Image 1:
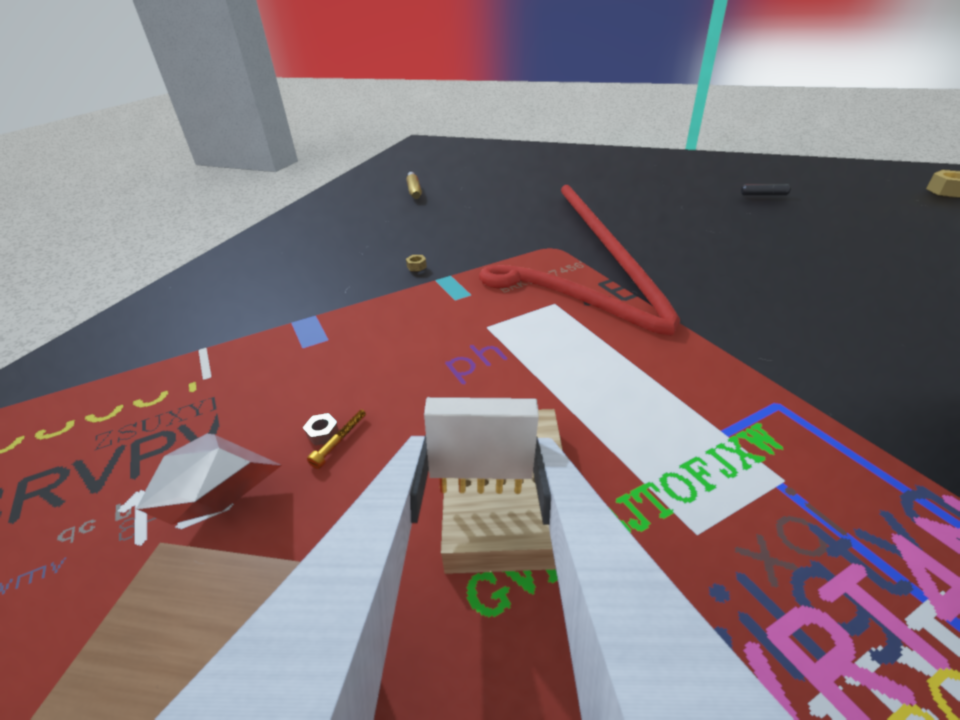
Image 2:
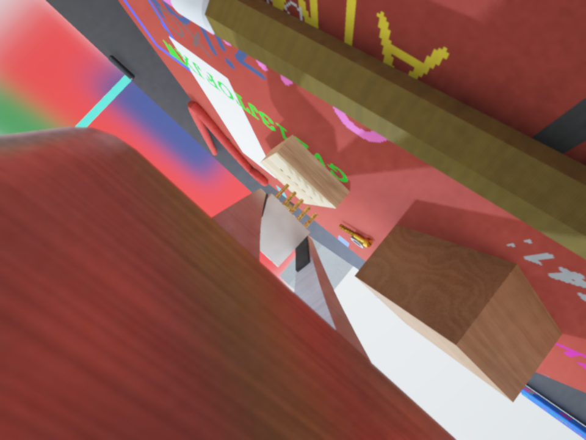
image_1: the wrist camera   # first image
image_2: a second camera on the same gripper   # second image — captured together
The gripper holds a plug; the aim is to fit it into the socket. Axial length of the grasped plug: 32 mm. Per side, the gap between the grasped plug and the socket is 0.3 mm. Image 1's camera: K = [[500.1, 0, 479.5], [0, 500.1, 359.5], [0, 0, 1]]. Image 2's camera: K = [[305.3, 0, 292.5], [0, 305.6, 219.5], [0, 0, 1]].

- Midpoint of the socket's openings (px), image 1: (502, 481)
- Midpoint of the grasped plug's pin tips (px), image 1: (480, 490)
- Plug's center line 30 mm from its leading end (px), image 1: (481, 411)
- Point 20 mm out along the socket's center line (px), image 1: (500, 433)
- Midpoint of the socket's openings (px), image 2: (296, 183)
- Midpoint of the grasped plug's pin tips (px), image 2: (302, 199)
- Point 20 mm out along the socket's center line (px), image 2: (270, 214)
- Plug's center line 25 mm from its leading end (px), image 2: (267, 237)
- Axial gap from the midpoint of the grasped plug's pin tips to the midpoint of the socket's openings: 4.7 mm
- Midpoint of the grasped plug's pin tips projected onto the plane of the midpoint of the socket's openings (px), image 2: (308, 192)
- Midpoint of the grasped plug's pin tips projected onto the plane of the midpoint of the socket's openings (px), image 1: (481, 501)

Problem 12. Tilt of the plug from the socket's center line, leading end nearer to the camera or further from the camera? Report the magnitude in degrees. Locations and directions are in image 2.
Further, 1°

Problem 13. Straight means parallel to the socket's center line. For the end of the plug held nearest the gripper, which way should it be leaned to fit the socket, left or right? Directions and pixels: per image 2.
right

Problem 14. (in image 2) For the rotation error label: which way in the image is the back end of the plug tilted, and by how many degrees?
Left, 3°

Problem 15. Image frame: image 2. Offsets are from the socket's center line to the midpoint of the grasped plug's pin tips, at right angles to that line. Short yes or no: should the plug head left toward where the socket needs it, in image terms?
Yes

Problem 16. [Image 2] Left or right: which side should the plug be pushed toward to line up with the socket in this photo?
left

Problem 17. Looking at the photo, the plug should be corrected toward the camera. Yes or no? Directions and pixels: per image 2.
No

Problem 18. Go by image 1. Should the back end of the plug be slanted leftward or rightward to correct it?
It should be slanted leftward.

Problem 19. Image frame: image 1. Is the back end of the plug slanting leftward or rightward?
It slants rightward.

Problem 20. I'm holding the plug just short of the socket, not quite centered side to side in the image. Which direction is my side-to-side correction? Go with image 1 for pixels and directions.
Rightward.
